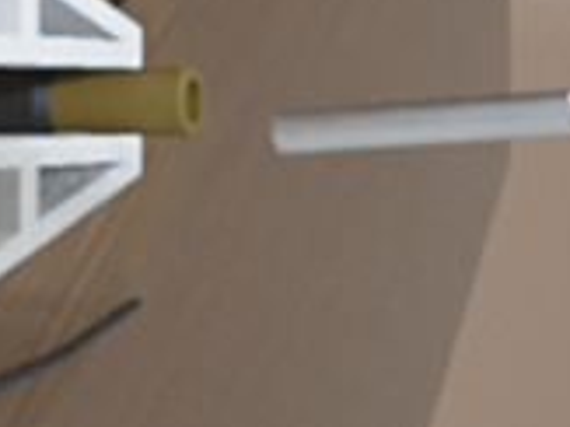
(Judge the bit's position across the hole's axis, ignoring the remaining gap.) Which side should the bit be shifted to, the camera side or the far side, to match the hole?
The far side, 17 mm.
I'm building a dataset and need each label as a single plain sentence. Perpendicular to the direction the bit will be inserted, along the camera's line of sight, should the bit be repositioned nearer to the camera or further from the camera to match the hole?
It should be repositioned further from the camera.
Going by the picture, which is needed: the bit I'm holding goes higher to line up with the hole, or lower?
higher
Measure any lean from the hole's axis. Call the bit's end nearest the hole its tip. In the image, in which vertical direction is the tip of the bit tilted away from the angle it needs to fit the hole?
Down
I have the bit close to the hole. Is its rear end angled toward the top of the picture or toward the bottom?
Top
